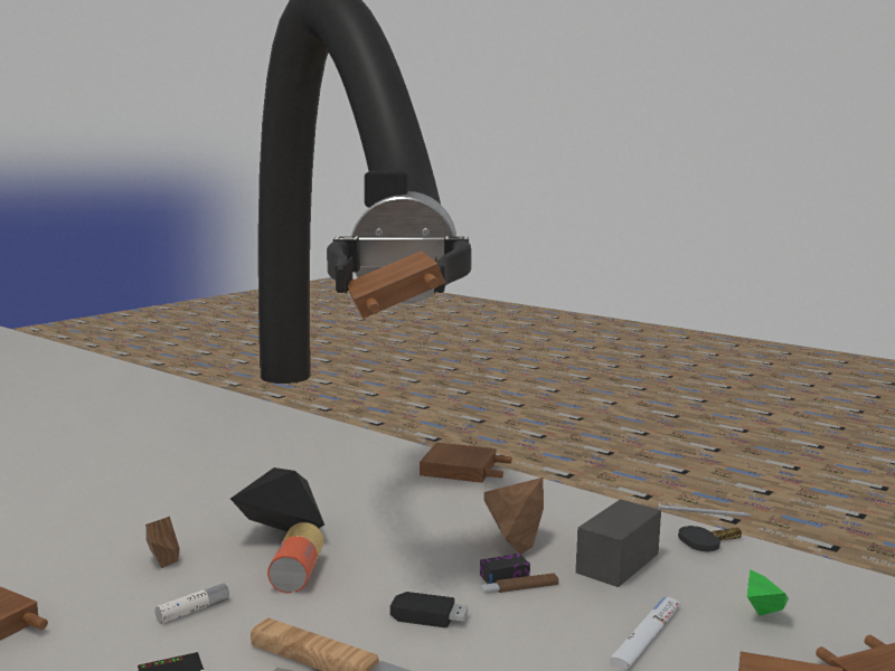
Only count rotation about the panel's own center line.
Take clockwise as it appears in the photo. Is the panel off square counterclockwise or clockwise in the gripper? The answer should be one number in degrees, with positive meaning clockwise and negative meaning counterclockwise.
-21

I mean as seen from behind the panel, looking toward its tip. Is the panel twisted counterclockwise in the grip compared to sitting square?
no

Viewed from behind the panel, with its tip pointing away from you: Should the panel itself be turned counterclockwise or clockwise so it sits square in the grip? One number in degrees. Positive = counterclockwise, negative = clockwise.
+21

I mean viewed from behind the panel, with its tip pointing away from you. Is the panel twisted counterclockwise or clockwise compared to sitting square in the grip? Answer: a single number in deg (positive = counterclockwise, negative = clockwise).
-21

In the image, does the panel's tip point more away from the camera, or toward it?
toward
